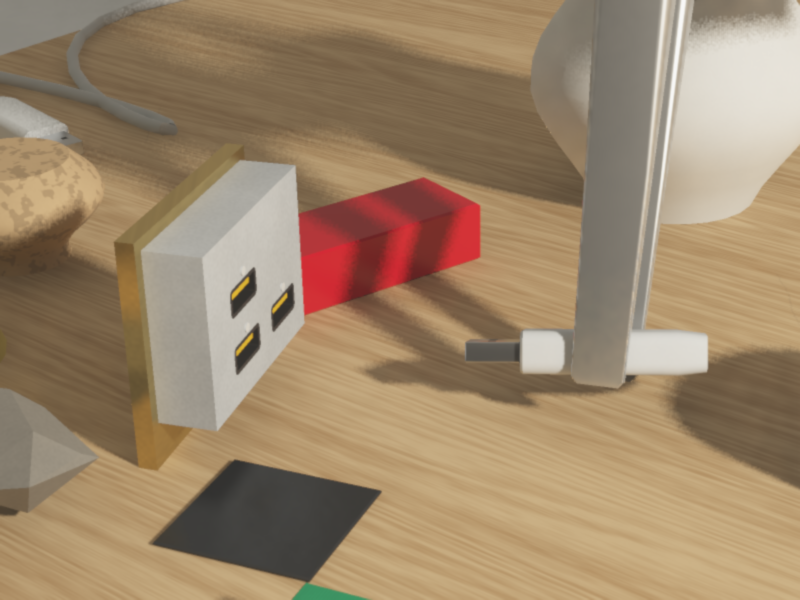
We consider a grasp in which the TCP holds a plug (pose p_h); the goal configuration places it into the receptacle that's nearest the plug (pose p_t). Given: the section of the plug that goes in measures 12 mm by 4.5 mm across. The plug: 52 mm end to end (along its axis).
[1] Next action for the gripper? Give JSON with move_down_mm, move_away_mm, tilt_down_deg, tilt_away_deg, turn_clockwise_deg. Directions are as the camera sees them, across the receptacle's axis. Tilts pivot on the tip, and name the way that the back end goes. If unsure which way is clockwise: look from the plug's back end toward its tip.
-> {"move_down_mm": -4.6, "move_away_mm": -2.1, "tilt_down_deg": 6, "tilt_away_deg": -9, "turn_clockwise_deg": -24}
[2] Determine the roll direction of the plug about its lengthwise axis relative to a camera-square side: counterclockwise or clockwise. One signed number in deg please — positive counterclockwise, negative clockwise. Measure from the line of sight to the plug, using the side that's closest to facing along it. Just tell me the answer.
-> 4
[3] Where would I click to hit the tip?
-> [467, 350]
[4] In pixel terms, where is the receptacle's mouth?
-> [282, 307]
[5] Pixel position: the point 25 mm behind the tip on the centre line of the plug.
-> [581, 351]
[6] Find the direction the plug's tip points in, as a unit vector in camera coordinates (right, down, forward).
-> [-0.99, -0.01, 0.13]
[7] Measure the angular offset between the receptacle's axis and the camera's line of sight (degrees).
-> 70
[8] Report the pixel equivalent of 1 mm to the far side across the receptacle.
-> 1.5
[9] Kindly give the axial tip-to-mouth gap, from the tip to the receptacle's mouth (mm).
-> 43
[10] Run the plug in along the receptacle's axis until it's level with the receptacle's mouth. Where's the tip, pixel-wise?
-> [283, 327]
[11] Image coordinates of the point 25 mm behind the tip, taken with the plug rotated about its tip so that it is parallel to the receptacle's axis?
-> [578, 364]
